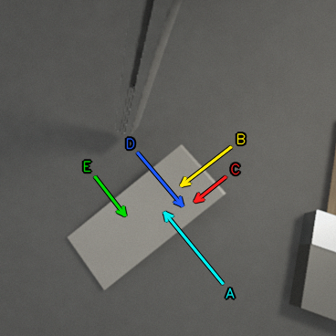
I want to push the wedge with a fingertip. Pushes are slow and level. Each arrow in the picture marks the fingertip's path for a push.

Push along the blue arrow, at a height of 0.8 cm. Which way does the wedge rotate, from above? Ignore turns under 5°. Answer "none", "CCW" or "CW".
CW
